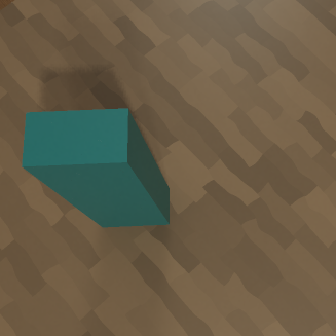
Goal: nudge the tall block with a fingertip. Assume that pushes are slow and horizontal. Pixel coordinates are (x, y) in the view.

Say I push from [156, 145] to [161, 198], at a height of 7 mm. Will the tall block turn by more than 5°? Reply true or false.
true
